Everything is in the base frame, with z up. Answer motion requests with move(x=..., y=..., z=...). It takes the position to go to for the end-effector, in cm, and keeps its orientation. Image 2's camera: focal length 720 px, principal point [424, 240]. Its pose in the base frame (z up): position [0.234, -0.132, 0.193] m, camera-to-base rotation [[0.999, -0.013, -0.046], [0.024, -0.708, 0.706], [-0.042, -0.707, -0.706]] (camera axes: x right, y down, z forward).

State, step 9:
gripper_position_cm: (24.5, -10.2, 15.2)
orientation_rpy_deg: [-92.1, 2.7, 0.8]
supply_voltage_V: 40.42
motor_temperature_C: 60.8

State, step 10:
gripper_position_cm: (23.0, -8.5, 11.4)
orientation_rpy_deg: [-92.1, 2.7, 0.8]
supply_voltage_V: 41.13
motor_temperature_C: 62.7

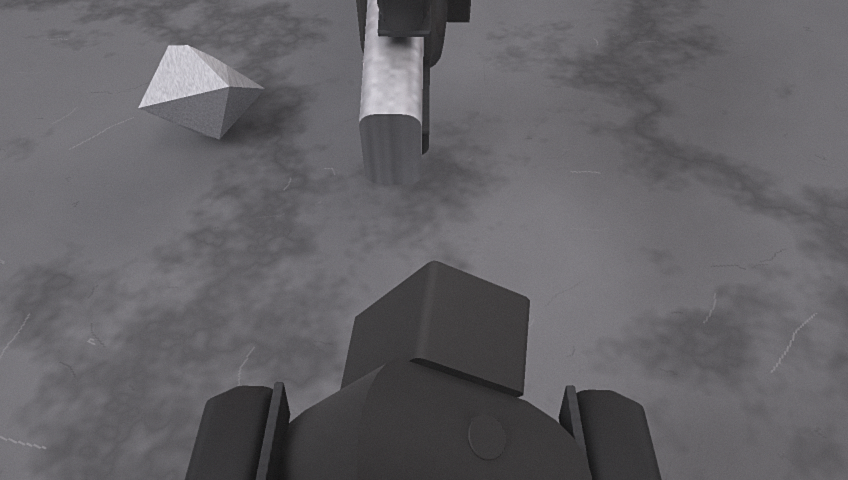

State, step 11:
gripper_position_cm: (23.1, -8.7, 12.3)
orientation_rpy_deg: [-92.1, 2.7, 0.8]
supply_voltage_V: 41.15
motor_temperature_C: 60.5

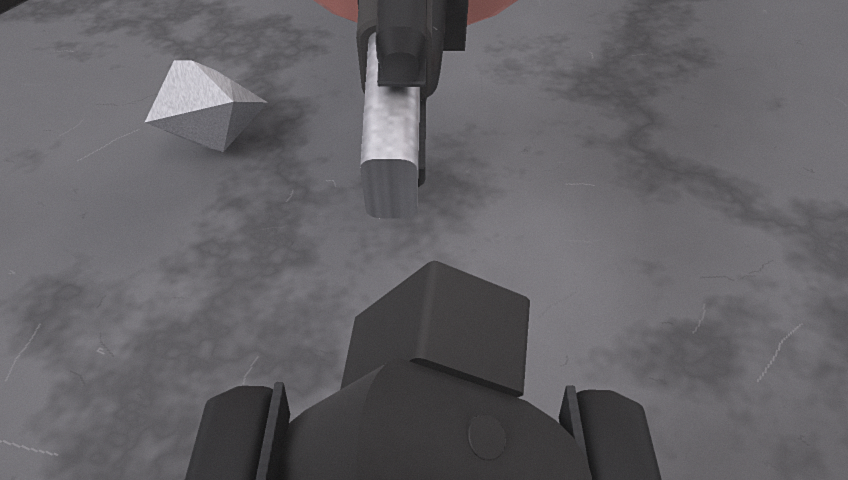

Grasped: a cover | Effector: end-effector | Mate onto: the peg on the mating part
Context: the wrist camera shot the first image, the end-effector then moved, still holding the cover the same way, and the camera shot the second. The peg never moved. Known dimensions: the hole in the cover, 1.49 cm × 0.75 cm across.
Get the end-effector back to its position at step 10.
move(x=23.0, y=-8.5, z=11.4)
